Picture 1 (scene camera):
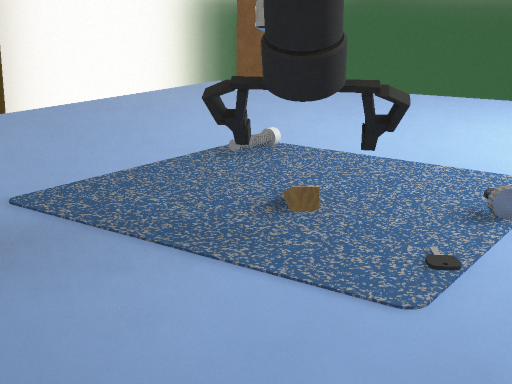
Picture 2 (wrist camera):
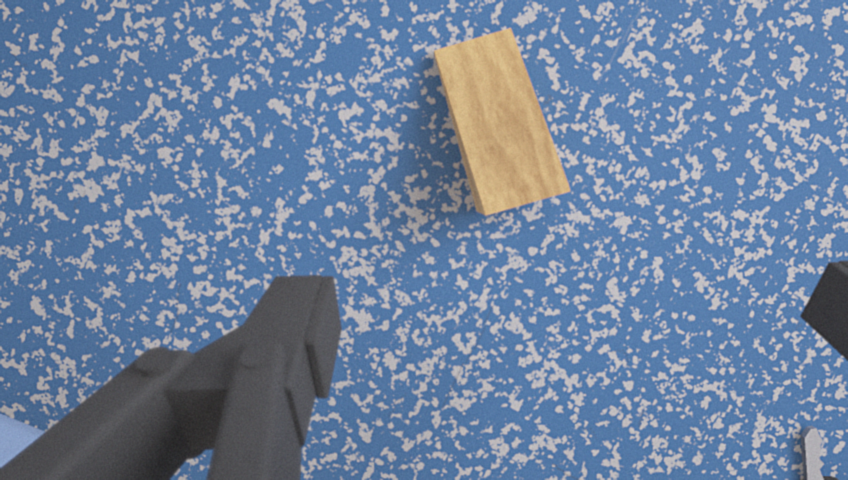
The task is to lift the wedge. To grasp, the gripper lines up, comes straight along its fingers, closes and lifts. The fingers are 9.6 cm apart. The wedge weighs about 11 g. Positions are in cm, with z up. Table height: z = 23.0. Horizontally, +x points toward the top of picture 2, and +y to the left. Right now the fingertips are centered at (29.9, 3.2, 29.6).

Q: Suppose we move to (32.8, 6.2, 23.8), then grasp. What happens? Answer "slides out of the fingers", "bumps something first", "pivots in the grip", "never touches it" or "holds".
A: holds

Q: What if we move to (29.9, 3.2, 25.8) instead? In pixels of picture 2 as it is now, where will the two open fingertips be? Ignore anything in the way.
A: (362, 269) and (698, 260)

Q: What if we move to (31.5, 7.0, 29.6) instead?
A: (143, 221) and (627, 208)

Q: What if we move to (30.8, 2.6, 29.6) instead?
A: (367, 261) and (845, 247)

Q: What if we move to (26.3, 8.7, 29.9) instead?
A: (70, 478) and (540, 465)

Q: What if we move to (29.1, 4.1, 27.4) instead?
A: (318, 311) and (699, 300)
